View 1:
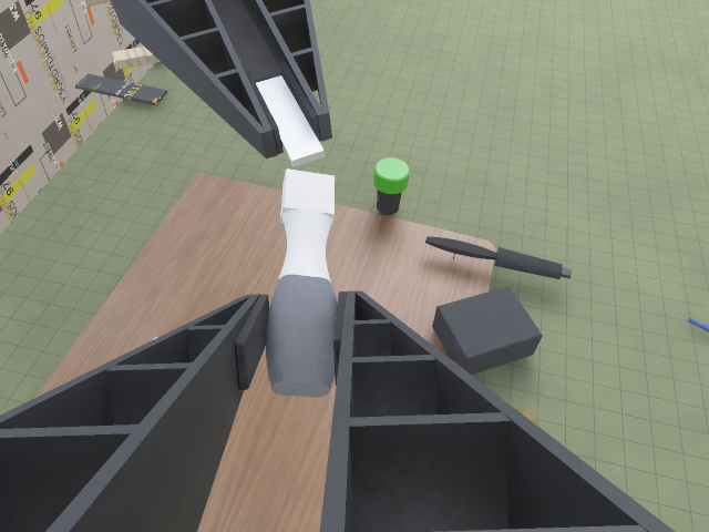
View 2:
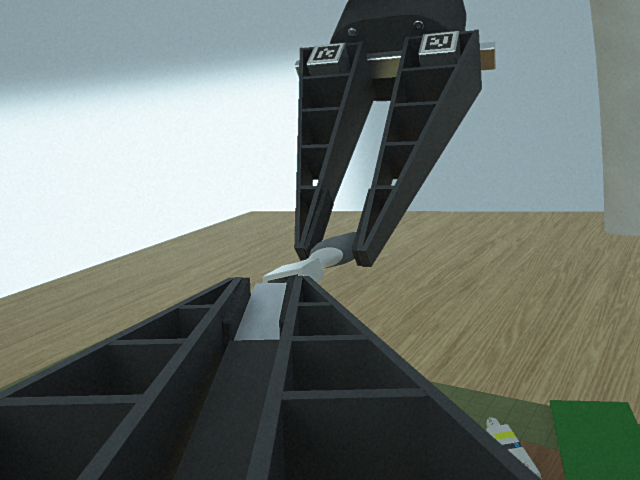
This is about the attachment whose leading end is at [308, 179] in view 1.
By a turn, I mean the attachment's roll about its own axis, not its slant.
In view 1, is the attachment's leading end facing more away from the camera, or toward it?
Away

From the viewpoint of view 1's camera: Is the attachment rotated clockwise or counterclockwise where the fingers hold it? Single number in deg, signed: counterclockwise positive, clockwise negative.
-15
